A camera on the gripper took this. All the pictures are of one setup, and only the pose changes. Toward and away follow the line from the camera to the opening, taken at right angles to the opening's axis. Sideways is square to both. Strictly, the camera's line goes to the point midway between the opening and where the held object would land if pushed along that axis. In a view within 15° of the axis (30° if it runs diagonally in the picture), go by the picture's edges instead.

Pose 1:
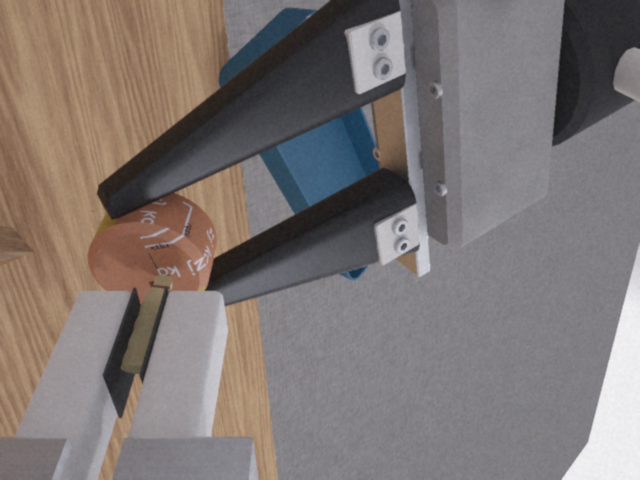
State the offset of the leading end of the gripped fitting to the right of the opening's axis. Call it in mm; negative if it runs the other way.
+1.1
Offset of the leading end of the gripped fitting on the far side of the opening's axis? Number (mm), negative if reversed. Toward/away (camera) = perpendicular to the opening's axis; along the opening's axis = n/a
-3.1
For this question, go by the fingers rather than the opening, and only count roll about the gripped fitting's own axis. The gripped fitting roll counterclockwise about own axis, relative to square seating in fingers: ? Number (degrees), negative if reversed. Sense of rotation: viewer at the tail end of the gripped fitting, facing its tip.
-9
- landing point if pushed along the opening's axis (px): [165, 276]

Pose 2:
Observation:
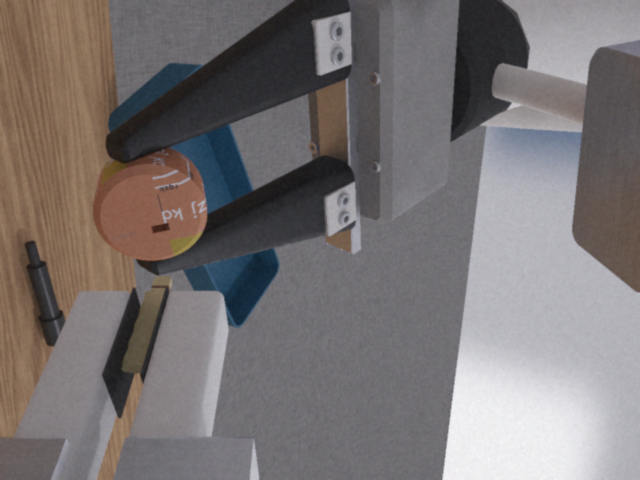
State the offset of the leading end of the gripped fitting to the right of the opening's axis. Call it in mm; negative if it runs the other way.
+0.7
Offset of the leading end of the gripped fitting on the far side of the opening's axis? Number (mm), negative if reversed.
+2.8
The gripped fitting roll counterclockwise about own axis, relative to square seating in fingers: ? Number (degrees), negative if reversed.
0
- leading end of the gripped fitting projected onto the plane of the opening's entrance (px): [163, 236]

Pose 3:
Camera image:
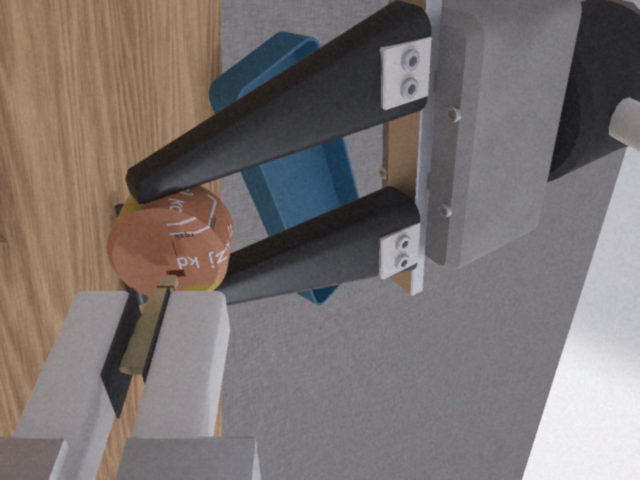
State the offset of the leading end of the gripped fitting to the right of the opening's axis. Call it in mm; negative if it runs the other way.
-0.9
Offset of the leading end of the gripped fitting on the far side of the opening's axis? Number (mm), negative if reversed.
-0.5
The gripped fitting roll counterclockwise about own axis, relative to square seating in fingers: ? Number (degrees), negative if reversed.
+5
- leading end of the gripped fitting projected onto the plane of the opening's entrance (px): [172, 271]

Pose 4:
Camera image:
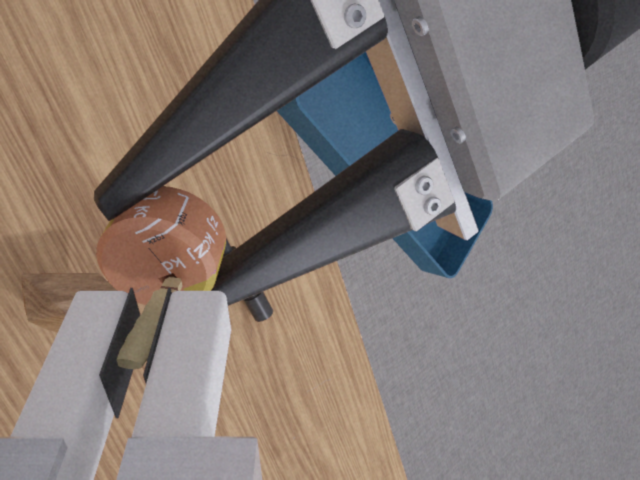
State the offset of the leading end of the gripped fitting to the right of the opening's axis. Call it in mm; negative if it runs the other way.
+1.8
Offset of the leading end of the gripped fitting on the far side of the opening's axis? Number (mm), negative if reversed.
-0.9
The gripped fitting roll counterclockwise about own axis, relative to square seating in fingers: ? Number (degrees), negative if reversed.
0
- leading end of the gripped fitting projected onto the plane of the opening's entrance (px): [175, 278]

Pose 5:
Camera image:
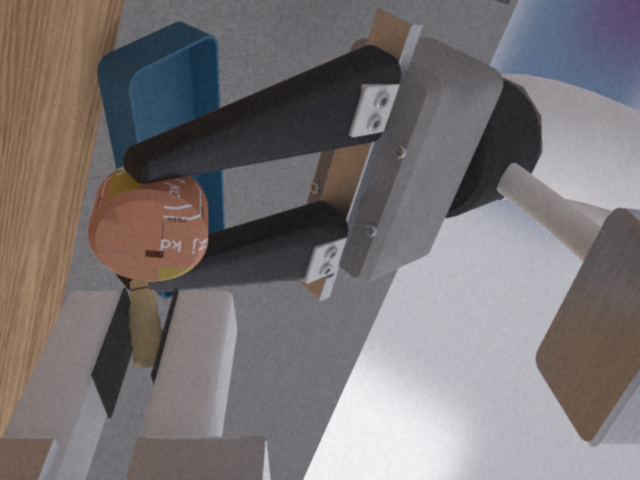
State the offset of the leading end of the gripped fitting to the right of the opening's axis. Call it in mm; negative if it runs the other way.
-3.2
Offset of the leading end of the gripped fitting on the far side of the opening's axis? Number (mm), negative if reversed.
+1.5
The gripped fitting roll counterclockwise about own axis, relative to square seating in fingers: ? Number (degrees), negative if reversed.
+1
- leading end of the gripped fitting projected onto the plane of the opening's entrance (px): [141, 257]

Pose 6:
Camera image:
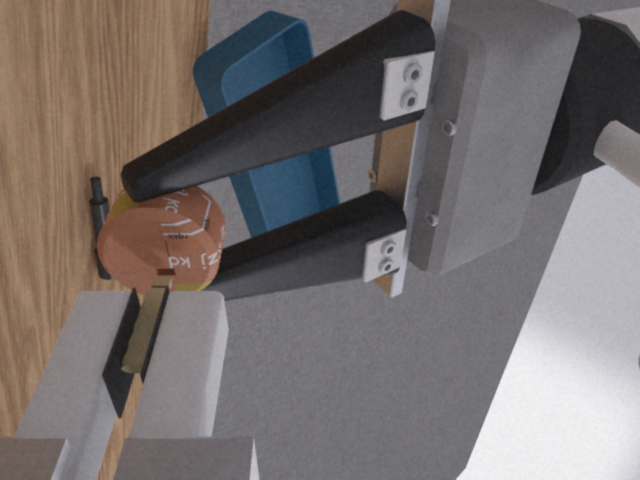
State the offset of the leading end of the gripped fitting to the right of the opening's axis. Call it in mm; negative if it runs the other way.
0.0
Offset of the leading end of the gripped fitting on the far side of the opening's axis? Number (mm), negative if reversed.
0.0
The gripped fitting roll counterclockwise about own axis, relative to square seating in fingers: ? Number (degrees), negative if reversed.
0
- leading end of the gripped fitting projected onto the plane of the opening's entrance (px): [165, 272]

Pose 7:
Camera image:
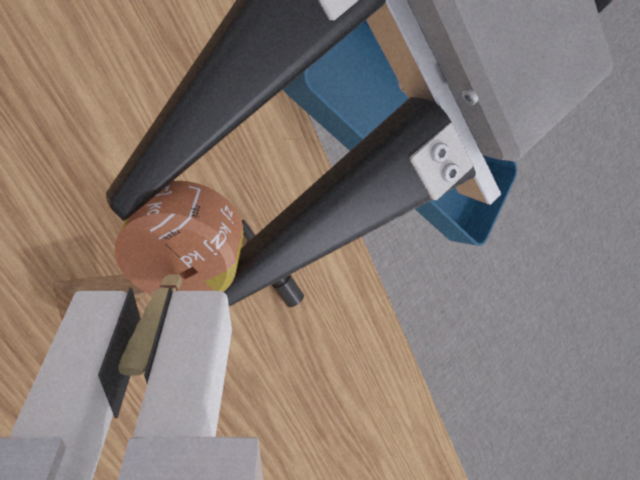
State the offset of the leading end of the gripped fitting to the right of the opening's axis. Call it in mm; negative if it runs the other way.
-3.1
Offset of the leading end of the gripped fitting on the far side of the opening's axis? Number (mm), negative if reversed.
+1.6
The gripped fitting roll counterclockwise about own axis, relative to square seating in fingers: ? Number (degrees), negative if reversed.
+9
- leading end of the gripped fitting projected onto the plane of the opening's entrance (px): [175, 273]

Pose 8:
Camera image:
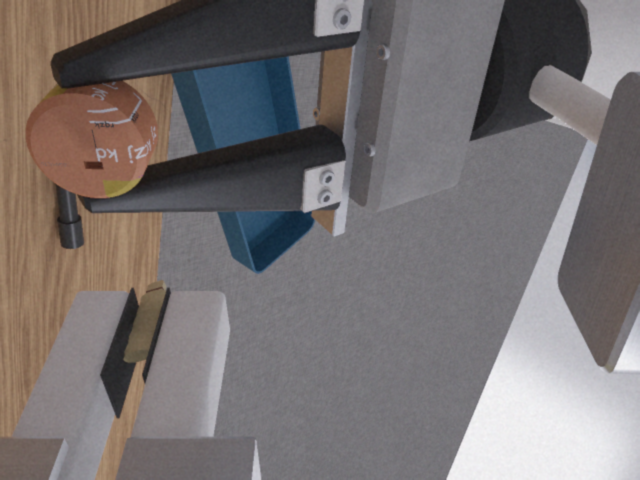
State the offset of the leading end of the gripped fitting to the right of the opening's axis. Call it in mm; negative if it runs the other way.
+26.7
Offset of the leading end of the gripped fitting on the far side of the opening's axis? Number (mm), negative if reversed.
+10.9
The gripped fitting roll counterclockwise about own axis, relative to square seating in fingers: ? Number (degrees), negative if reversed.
+15
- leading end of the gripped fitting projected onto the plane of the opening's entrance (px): [174, 233]
